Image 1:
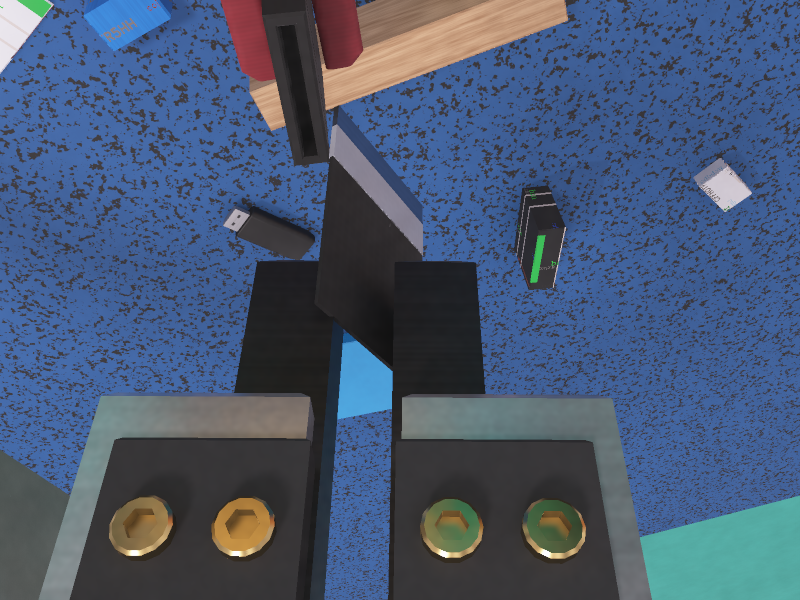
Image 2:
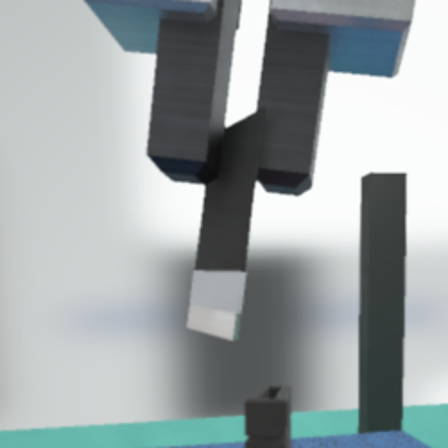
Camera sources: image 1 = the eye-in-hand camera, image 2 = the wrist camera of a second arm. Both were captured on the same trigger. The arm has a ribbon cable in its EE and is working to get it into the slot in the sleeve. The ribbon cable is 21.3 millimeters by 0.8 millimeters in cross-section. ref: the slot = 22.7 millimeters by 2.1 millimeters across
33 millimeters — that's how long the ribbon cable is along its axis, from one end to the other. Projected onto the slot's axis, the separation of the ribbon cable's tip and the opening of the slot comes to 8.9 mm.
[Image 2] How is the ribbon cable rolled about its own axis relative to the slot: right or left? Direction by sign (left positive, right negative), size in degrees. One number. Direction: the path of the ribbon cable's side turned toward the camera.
-29.6
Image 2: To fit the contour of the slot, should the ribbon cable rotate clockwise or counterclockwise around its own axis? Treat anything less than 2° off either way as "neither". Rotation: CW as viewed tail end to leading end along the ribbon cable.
clockwise
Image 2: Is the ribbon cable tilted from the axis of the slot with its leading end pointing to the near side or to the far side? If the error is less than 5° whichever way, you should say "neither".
neither
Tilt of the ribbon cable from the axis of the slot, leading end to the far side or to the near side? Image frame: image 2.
far side
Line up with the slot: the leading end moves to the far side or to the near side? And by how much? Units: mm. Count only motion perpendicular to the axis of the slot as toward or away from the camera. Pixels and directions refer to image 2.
near side, 6.2 mm
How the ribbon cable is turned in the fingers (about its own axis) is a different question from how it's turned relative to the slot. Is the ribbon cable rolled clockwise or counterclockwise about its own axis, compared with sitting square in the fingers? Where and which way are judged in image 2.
counterclockwise
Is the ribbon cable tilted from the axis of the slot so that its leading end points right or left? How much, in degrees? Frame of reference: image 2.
left, 6.8°
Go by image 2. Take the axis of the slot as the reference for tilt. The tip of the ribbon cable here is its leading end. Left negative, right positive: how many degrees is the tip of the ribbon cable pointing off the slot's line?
-6.8°
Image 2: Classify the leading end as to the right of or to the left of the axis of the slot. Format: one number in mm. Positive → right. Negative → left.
-9.8
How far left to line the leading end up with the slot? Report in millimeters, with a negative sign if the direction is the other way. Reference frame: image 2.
-9.8
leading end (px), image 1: [381, 159]
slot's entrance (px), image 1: [299, 97]
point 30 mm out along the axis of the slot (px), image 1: [309, 261]
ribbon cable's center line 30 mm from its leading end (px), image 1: [374, 332]
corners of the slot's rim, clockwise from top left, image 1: [278, 27], [294, 26], [317, 156], [304, 158]
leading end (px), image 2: [209, 333]
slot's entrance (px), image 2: [271, 391]
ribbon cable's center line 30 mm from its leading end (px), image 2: [233, 142]
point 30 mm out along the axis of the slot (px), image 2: [273, 192]
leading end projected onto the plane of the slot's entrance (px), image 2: [209, 388]
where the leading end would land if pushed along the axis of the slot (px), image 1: [375, 118]
